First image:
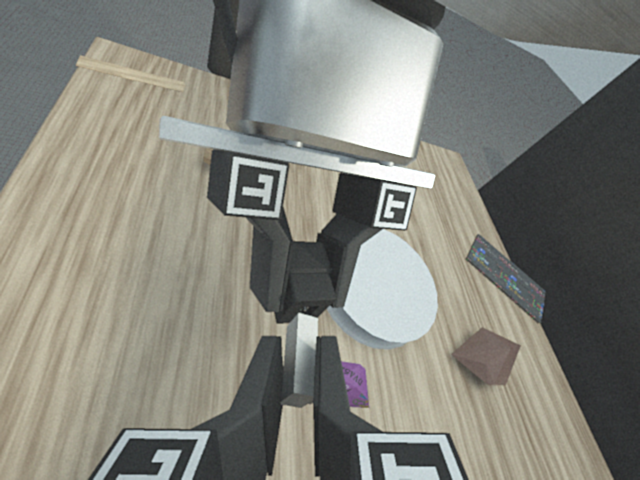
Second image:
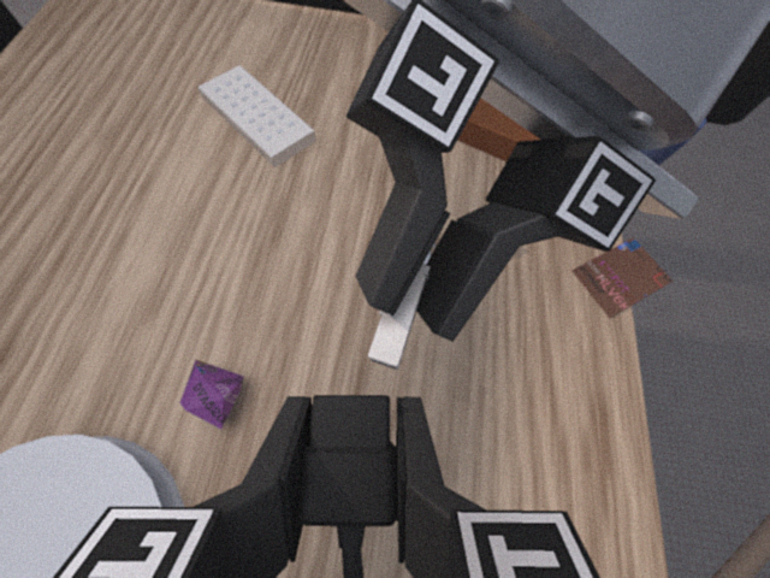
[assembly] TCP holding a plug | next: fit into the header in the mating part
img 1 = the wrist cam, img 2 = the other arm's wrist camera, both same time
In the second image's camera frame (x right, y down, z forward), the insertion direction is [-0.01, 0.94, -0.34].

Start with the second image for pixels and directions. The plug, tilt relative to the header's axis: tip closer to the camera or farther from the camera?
Farther

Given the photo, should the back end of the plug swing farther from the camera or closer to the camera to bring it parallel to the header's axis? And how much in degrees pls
Farther, 4°

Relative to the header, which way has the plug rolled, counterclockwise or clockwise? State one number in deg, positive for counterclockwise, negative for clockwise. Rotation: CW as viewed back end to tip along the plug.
-3

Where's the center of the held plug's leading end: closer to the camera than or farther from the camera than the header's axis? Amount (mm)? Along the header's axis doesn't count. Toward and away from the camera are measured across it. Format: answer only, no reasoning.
Closer, 9 mm

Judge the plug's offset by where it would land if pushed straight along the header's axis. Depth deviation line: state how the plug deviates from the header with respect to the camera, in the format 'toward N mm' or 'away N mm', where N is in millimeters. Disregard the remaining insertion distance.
toward 9 mm

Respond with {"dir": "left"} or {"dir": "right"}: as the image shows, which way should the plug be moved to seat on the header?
{"dir": "left"}

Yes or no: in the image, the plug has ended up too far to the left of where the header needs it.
No

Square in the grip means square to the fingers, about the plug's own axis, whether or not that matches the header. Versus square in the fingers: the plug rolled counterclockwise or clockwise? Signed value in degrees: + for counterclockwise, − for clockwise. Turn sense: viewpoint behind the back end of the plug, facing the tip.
-29

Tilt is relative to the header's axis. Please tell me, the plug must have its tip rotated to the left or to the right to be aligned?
To the right.
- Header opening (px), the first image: (305, 312)
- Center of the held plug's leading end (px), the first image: (302, 321)
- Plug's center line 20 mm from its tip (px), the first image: (298, 388)
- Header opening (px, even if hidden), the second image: (354, 396)
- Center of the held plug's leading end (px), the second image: (383, 364)
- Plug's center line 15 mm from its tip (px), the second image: (404, 301)
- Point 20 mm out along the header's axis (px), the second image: (356, 314)
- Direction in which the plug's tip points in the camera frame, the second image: [-0.32, 0.91, -0.27]
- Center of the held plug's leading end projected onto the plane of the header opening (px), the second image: (383, 395)
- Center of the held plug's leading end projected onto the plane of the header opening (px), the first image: (297, 302)
